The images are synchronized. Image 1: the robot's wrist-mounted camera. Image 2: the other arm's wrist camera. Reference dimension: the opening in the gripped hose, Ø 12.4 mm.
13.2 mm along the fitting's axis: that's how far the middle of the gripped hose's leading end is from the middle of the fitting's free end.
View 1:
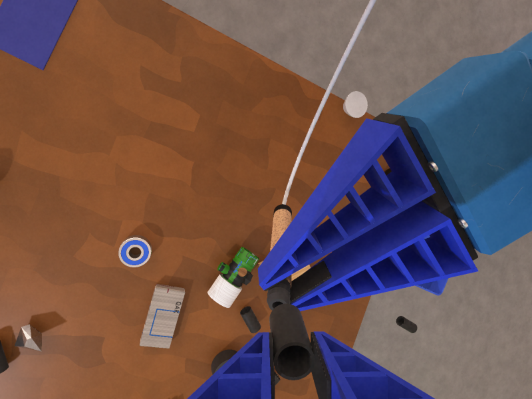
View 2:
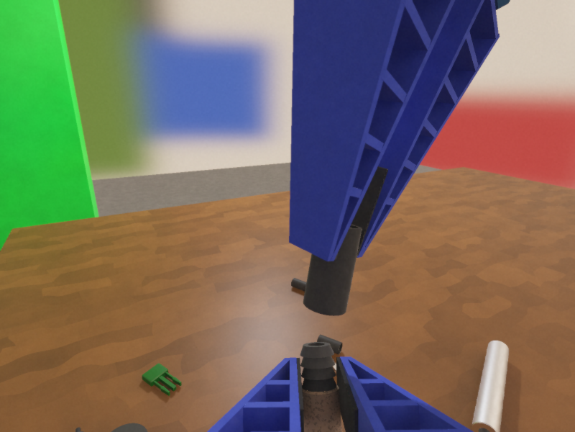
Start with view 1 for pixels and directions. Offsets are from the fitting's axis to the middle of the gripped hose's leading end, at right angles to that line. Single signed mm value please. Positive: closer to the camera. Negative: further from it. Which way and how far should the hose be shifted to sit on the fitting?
-6.6
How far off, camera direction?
6.6 mm too close to the camera.
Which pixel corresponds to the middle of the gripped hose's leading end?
(285, 318)
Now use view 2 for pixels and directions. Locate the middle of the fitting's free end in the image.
(316, 344)
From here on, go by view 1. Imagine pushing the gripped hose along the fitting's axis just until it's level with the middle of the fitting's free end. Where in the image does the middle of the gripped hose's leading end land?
(286, 296)
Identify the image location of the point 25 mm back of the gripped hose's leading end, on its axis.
(293, 354)
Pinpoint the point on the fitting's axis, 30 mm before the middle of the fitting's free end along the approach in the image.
(275, 362)
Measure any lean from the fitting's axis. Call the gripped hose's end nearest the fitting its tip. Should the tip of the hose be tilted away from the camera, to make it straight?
No
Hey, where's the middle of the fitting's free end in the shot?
(278, 305)
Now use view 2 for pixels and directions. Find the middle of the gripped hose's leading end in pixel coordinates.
(324, 306)
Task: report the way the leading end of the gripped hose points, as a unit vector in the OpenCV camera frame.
[-0.16, 0.98, 0.11]
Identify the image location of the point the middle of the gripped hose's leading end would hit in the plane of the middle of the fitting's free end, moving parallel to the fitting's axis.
(327, 347)
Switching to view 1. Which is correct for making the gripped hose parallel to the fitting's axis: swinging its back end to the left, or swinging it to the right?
left
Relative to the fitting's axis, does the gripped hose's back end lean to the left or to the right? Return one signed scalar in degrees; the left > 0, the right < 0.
-7
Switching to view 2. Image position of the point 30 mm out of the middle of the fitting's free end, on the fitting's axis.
(310, 259)
